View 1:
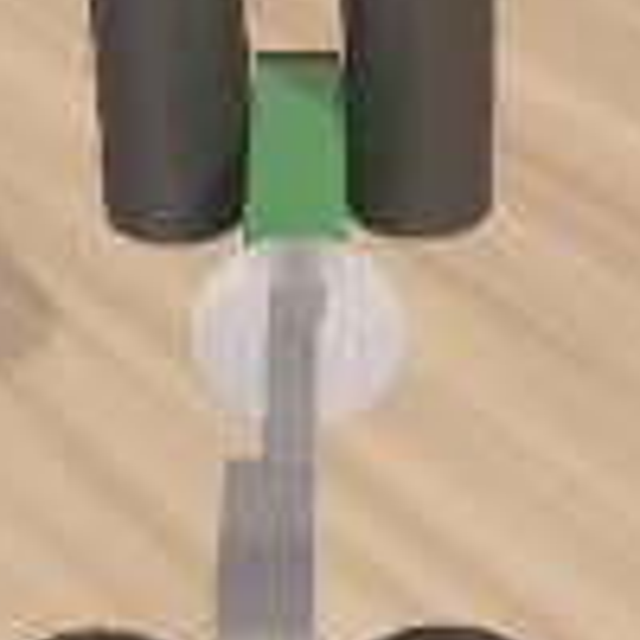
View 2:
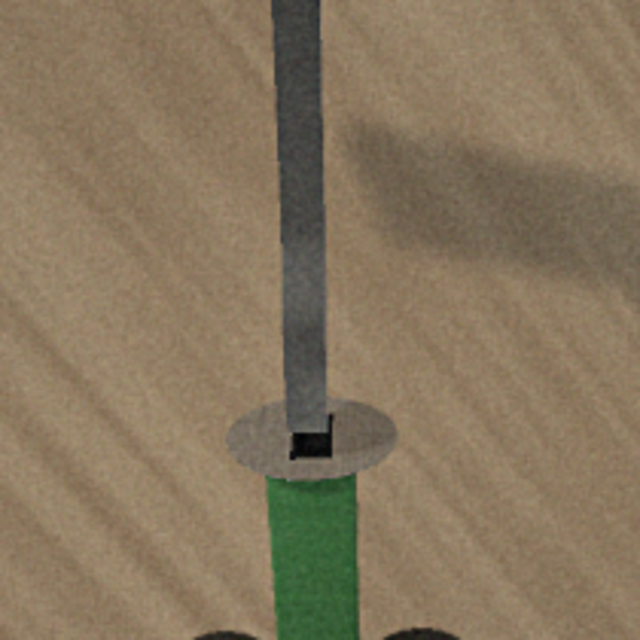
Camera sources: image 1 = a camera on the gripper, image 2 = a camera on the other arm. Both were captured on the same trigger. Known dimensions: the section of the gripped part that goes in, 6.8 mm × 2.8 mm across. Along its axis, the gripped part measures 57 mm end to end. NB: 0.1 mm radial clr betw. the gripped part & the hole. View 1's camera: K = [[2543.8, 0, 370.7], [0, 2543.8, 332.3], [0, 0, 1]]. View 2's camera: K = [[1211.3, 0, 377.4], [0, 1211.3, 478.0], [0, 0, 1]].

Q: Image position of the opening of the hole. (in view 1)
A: (297, 333)
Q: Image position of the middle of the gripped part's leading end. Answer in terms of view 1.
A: (297, 303)
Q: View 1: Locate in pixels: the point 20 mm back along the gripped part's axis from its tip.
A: (289, 467)
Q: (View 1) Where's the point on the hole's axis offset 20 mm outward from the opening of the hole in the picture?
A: (297, 495)
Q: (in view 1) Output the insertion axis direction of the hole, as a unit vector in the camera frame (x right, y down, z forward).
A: [-0.03, -0.43, 0.90]
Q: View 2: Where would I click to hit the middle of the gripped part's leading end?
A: (308, 426)
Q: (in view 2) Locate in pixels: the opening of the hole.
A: (312, 436)
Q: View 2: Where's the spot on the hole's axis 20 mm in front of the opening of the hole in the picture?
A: (300, 169)
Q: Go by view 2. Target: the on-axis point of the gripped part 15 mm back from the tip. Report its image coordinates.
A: (303, 221)
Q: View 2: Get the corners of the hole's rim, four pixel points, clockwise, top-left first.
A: (293, 414), (333, 413), (331, 459), (289, 460)
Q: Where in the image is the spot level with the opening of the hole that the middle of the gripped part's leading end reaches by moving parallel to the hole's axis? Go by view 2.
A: (309, 457)
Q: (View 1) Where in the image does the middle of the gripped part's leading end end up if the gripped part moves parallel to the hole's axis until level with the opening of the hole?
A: (297, 286)
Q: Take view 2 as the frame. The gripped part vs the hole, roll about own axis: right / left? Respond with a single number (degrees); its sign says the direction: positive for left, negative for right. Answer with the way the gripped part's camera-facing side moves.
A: 0.0
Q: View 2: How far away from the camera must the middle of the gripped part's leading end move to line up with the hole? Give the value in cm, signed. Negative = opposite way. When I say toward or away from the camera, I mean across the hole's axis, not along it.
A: 0.31
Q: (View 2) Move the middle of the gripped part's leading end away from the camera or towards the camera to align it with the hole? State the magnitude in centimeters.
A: 0.31 cm away
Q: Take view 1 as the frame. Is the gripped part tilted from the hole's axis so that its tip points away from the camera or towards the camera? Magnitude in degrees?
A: 0.2° towards
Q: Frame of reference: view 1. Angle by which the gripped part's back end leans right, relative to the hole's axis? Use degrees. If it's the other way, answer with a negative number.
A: -1.1
